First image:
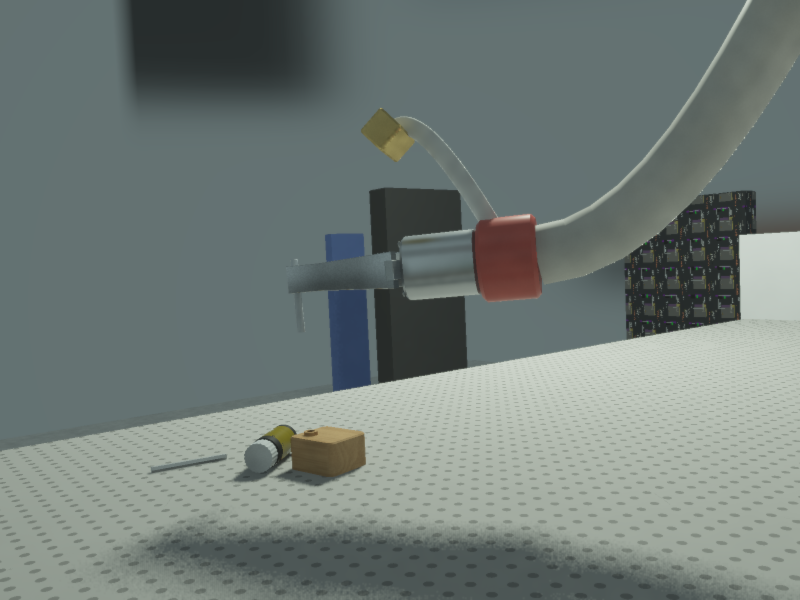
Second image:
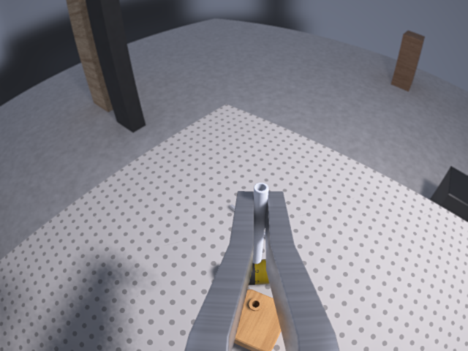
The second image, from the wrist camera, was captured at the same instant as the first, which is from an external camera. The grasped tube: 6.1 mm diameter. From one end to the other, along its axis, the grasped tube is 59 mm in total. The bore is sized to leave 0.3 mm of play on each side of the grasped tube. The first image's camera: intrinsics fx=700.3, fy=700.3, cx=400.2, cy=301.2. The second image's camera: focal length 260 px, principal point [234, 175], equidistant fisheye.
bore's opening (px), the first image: [311, 430]
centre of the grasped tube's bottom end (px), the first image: [301, 332]
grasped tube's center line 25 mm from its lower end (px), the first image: [298, 301]
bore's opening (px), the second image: [255, 304]
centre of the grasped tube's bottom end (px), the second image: [256, 259]
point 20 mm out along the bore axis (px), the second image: [256, 296]
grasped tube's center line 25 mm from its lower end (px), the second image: [258, 234]
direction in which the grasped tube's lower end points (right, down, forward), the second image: [0.03, 0.75, 0.66]
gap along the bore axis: 81.2 mm
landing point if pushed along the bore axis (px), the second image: [251, 301]
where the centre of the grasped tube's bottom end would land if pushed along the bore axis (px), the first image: [306, 432]
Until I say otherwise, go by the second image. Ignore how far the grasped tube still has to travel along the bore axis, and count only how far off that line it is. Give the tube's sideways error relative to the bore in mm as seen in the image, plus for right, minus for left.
-3.7 mm
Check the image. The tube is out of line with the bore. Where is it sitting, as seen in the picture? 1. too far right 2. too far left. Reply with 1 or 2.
2
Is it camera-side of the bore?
No.
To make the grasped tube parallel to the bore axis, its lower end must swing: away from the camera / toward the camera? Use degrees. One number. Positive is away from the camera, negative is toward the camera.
3
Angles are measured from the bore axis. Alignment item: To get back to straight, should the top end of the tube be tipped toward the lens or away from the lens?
The top end should be tipped 3° toward the lens.
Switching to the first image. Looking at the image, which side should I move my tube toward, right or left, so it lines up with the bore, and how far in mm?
Right, 3.4 mm
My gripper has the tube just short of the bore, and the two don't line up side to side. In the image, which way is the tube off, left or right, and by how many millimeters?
Left, 3.4 mm
